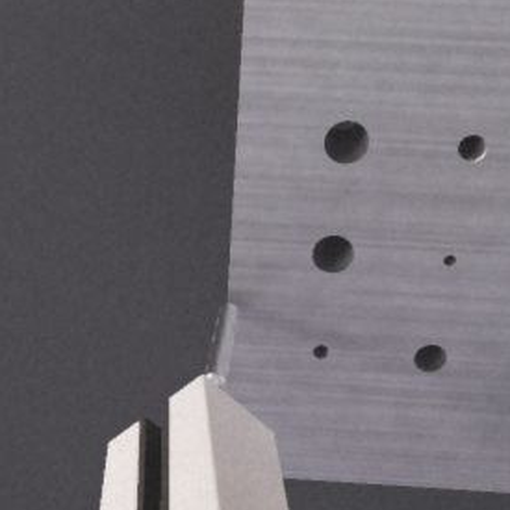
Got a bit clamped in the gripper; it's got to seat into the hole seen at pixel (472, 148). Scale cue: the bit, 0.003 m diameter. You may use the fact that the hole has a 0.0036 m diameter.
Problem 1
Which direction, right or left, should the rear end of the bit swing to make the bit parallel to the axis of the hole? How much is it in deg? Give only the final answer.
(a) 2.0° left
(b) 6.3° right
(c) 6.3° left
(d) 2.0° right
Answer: d
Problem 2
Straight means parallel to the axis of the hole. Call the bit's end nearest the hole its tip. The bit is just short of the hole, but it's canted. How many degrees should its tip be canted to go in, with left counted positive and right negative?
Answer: +2.0°
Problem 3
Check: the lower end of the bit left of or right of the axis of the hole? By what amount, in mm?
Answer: 36.4 mm left
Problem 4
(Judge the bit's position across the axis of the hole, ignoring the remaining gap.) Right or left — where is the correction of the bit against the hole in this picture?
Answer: Right
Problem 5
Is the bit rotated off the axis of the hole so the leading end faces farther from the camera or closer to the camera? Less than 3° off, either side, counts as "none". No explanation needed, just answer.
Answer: Farther
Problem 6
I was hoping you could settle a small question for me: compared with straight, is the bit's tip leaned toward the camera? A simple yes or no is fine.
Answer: No
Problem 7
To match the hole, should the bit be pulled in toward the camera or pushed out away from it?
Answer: Pulled in
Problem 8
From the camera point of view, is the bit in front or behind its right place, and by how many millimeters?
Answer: Behind, 19.4 mm
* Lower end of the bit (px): (229, 311)
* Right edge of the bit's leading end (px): (239, 310)
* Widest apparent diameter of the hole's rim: 28 px
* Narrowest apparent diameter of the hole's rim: 24 px
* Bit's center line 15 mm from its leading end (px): (219, 356)
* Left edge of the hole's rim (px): (458, 150)
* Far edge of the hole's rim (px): (472, 161)
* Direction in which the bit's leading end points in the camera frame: [0.13, -0.52, 0.84]
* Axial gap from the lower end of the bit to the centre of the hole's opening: 1.6 mm
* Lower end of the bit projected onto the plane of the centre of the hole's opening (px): (229, 306)
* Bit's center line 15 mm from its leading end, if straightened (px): (225, 365)
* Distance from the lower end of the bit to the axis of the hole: 41.3 mm
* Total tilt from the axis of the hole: 6.2°
